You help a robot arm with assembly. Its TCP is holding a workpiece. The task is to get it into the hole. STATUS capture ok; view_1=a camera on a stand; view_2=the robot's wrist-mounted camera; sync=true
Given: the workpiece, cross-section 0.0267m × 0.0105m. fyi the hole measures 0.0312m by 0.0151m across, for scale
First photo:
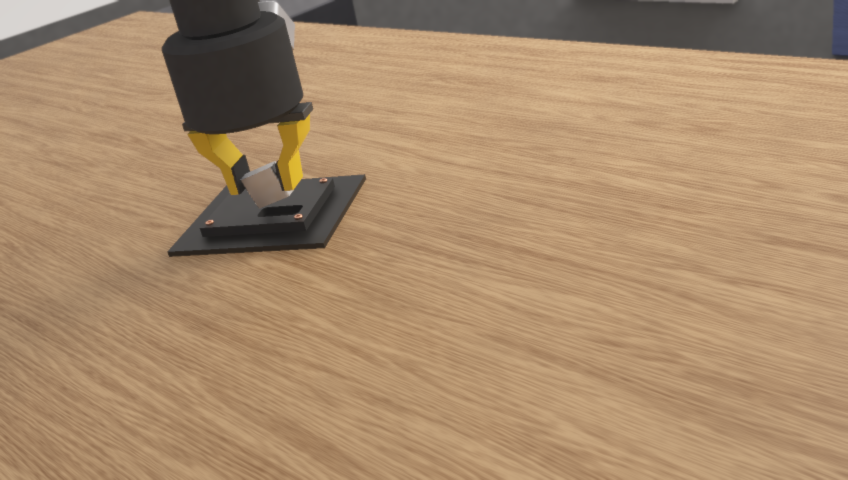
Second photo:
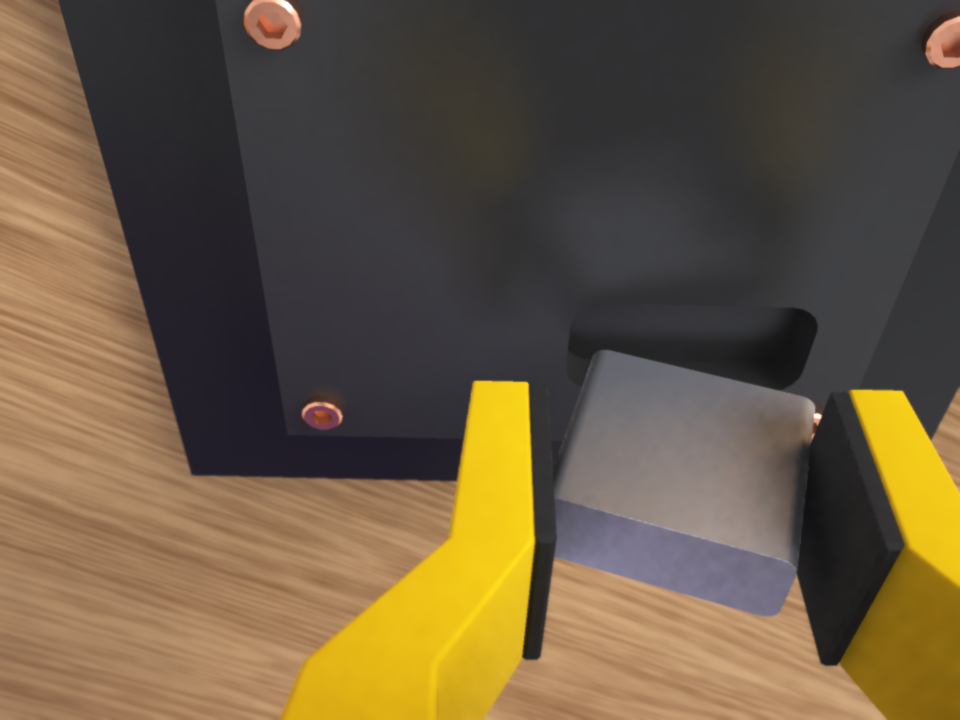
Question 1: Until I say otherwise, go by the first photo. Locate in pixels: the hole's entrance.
[280, 210]

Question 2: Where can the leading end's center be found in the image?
[276, 199]

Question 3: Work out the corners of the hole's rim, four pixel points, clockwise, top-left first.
[263, 207], [304, 204], [297, 214], [255, 217]

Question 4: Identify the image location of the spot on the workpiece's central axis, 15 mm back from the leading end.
[264, 181]

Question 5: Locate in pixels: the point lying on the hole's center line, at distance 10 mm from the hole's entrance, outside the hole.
[276, 198]

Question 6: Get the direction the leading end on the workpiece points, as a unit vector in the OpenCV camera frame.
[0.46, 0.80, 0.37]

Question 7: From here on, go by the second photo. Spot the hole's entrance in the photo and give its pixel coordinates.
[689, 349]

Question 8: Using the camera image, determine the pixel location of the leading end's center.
[695, 402]

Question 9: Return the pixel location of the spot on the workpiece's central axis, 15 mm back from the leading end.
[674, 496]

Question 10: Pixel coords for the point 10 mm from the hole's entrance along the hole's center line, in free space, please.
[701, 406]

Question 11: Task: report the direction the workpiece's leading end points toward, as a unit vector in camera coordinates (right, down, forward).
[0.31, -0.66, 0.68]

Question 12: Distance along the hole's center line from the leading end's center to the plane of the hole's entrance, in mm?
9 mm

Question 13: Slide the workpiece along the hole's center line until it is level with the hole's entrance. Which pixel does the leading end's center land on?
[685, 351]

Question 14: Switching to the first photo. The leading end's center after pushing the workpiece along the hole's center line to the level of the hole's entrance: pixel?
[279, 211]

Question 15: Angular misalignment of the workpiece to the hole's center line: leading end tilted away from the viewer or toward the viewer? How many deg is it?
toward, 7 degrees

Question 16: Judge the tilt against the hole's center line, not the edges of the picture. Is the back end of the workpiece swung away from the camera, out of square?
Yes

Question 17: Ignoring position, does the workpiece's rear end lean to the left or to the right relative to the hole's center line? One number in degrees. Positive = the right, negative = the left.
-16

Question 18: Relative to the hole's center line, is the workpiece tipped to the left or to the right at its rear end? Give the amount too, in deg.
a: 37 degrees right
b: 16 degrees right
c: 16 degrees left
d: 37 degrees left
c

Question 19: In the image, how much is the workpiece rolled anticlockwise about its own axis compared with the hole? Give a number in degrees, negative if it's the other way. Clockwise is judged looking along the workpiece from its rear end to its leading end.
0

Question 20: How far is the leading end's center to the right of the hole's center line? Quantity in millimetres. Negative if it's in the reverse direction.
-1
